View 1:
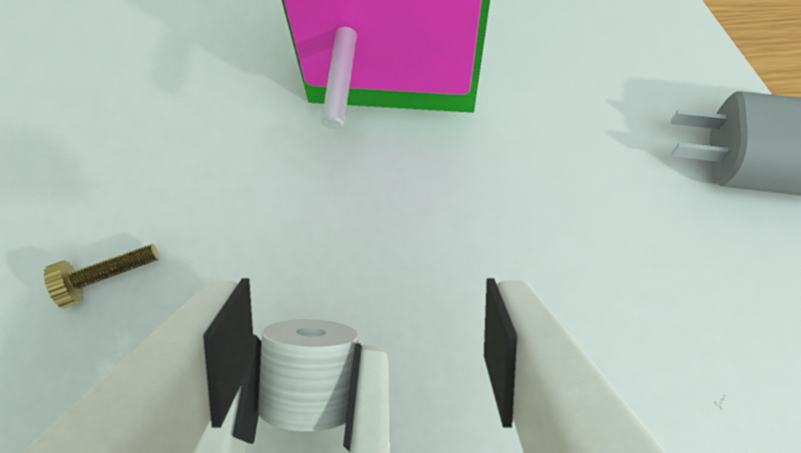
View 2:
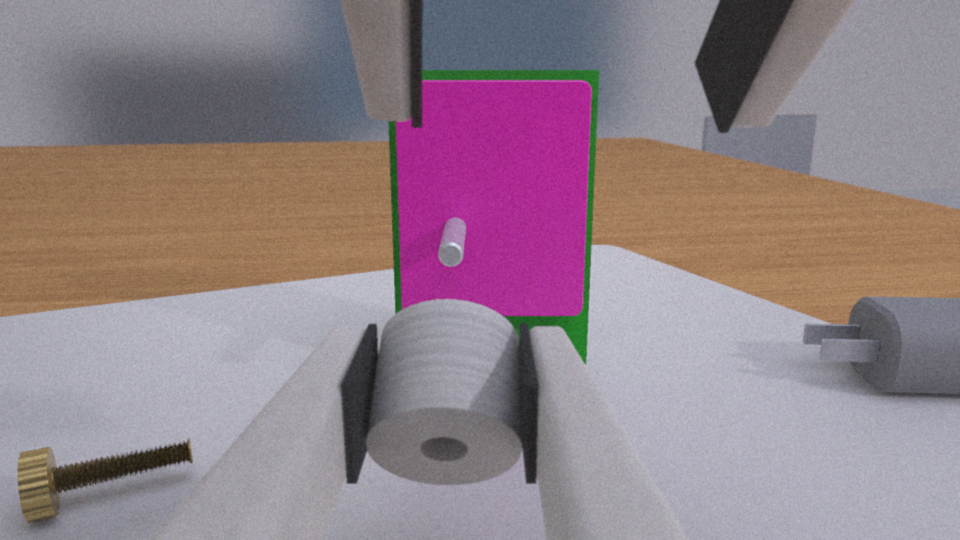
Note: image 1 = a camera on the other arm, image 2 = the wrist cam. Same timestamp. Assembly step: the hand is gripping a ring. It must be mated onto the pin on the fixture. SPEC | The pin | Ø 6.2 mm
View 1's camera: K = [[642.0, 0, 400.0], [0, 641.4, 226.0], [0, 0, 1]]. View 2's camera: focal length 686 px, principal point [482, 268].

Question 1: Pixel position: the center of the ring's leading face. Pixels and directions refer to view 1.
[311, 332]
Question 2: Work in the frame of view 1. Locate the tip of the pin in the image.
[332, 124]
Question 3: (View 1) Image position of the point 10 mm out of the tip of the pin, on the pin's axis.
[327, 155]
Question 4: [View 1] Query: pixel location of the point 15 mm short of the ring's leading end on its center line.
[307, 392]
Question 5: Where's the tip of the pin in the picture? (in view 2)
[450, 255]
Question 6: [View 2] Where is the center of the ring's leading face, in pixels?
[450, 343]
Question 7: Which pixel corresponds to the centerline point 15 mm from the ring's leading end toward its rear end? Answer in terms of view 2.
[445, 422]
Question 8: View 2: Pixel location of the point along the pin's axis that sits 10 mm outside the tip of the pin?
[448, 265]
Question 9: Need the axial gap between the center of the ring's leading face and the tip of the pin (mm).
58.3 mm
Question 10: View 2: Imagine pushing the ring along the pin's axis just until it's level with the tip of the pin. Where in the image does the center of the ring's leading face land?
[460, 255]
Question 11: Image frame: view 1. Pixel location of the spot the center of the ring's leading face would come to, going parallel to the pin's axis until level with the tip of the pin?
[341, 125]
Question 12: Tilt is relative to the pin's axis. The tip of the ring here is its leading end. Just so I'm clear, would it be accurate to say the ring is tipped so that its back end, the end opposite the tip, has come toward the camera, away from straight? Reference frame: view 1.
No
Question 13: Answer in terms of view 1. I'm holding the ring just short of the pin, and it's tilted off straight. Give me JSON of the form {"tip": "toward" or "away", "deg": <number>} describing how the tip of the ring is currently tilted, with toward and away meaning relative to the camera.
{"tip": "toward", "deg": 30.4}
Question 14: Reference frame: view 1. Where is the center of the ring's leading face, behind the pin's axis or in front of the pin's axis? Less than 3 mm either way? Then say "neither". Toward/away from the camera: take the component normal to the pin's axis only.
neither
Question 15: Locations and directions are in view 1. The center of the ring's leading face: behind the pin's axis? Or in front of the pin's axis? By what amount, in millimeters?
in front, 0.5 mm
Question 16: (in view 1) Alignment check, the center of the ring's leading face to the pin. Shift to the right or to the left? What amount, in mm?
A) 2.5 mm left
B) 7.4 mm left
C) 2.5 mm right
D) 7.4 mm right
A
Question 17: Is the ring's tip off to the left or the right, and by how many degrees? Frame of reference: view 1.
The left, 4.9°
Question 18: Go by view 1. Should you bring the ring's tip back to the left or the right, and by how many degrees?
The right, 4.9°
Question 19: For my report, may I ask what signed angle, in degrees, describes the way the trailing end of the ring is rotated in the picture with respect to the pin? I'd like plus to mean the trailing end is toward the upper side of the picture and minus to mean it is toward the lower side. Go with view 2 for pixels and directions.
-30.7°
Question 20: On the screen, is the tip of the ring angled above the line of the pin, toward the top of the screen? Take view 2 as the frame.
Yes
